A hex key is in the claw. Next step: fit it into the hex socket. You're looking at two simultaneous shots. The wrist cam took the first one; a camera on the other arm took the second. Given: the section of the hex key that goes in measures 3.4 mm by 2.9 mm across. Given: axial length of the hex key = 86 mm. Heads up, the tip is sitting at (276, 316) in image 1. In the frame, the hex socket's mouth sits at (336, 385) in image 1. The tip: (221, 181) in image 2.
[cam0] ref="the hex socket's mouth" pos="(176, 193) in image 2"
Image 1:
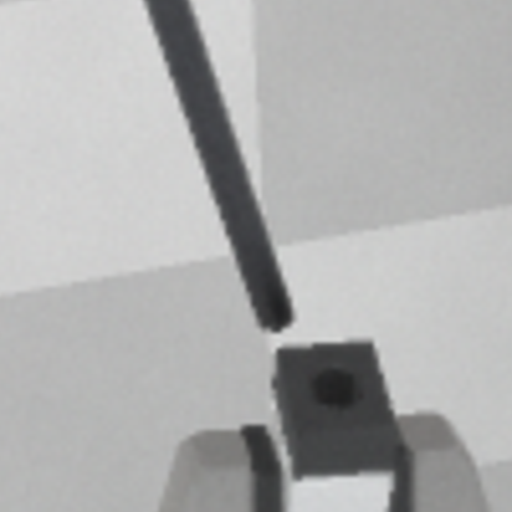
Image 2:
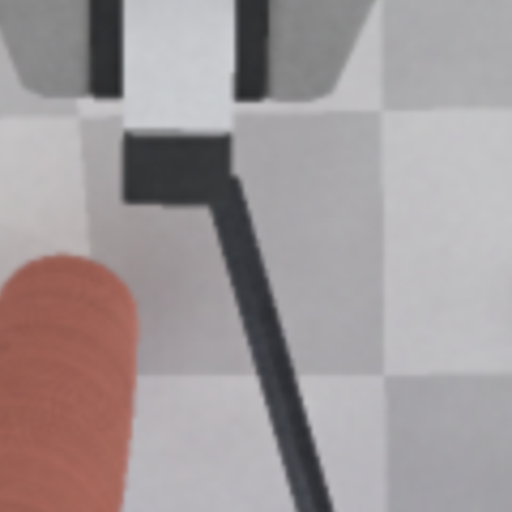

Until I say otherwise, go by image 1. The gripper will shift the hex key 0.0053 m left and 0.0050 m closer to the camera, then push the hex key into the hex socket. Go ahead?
Not yet. That move goes the wrong way. Swing the hex key's rear end 16 degrees right and 6 degrees farther from the camera, pivoting on its tip. Shift the hex key 0.0053 m right and 0.0050 m closer to the camera. Then push it straight in.
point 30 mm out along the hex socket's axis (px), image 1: (375, 99)
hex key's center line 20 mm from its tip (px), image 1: (219, 152)
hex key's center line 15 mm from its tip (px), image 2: (272, 361)
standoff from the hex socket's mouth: 0.0005 m
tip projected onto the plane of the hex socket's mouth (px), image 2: (221, 175)
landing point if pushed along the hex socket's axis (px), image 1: (276, 321)
